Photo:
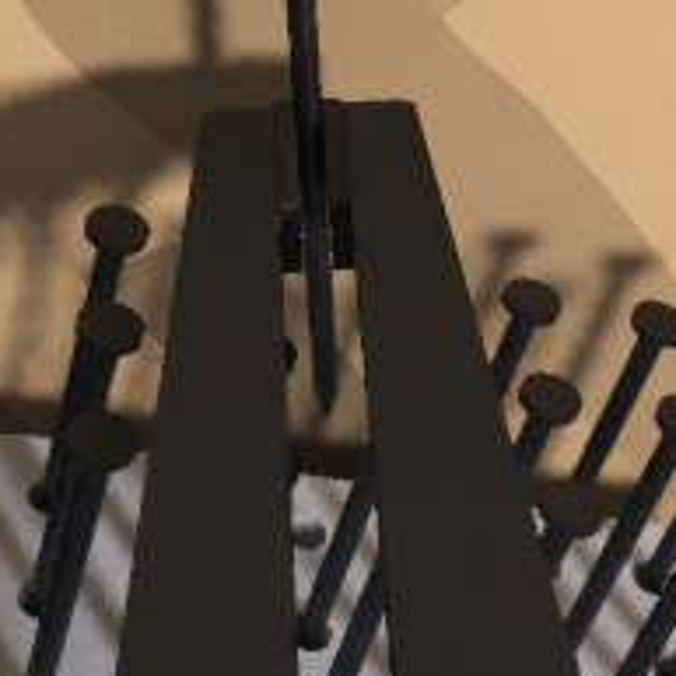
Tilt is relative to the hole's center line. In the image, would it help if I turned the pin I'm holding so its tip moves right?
No

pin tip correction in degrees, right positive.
-17

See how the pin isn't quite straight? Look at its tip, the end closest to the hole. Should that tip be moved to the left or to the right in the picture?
Left

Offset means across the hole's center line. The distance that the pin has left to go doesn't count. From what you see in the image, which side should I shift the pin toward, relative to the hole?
The right

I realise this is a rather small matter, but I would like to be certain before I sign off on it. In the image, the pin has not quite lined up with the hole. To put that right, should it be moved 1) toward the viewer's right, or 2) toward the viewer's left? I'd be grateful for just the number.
1

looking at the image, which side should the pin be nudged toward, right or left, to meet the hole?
right

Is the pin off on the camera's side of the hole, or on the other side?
the other side
